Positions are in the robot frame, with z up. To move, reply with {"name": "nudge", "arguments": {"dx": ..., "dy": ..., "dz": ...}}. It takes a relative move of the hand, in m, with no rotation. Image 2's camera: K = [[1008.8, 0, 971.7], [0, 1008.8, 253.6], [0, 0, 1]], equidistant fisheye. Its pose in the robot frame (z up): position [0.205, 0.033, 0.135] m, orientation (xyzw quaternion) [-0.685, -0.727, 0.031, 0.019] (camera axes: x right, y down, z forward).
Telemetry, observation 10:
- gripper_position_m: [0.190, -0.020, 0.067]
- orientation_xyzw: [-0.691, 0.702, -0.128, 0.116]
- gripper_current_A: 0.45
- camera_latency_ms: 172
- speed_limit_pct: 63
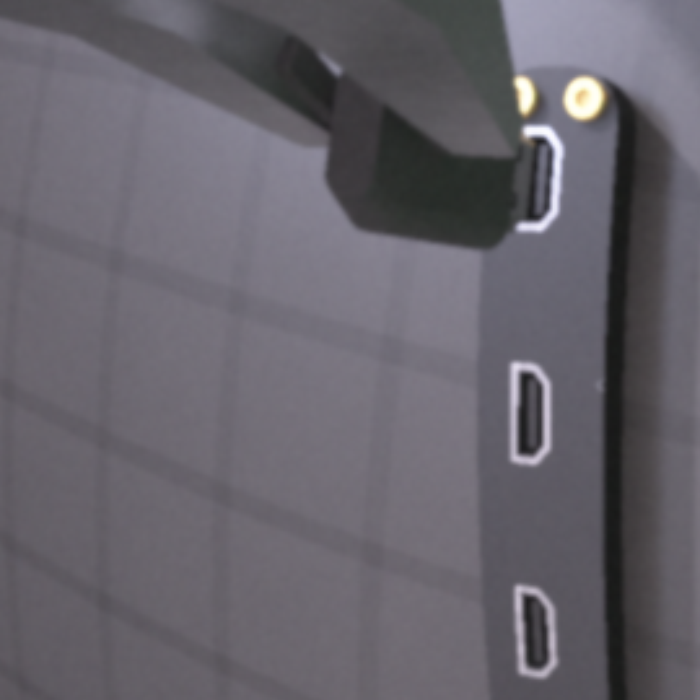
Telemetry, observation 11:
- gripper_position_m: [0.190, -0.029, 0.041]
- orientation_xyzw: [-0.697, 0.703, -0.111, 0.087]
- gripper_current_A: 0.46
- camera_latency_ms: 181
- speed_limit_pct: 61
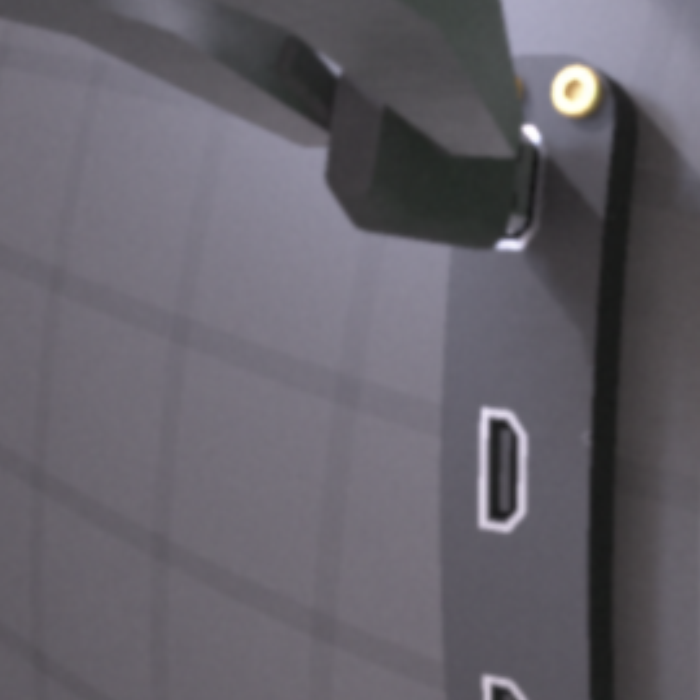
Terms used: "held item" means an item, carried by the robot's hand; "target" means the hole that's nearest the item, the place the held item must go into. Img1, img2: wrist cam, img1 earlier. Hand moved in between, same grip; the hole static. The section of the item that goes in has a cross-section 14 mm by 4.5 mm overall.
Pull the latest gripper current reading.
0.46 A
